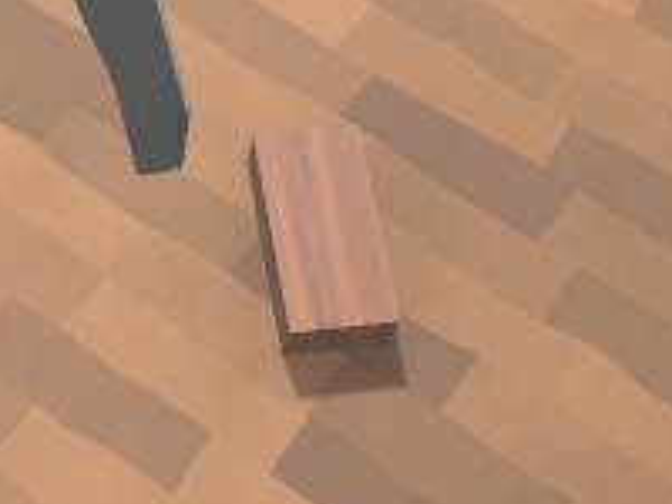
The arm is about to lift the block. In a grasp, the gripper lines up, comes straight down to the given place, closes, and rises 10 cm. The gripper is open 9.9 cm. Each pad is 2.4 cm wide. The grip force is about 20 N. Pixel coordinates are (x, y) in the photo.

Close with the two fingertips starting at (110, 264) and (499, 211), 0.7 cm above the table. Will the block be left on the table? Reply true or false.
false
